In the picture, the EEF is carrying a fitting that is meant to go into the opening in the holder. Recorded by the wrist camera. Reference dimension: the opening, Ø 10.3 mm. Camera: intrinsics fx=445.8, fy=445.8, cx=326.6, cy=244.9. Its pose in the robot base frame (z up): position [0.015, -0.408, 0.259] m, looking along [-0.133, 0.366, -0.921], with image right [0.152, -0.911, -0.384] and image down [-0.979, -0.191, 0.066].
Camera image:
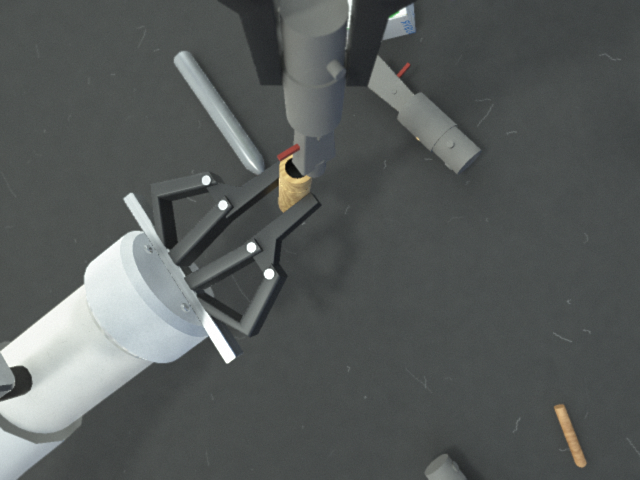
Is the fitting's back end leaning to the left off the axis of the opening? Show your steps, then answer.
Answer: Tip at (313, 167)
50 mm back along its center line: (314, 97)
If it were straight, that would be at (327, 98)
The difference has a component of 13.1 px to the left
At about 3.14 px/mm, that's 13.1 / 3.14 = 4.2 mm
Its back end leans asin(4.2 / 50) = 5° that way, so its tip points to the right
=> yes
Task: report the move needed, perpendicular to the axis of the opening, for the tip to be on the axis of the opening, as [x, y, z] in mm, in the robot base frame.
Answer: [-1.0, 6.3, 3.6]
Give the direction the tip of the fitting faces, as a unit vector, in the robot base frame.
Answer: [-0.40, 0.33, -0.85]
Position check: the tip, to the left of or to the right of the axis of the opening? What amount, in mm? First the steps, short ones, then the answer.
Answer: Tip at (313, 167), opening at (296, 167)
Gap along the axis ≈ 0.5 mm
Pushed straight in, it lands at (313, 168)
Its miss has a component of 16.9 px to the right
Scale that way ≈ 2.35 px/mm
Offset = 16.9 / 2.35 = 7.2 mm
=> right, 7.2 mm
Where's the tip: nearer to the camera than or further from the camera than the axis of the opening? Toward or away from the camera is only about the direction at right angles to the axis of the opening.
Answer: further
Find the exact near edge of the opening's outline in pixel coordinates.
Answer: (295, 178)
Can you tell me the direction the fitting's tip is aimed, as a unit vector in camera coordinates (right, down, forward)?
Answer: [-0.03, 0.28, 0.96]
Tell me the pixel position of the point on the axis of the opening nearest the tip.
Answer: (296, 167)
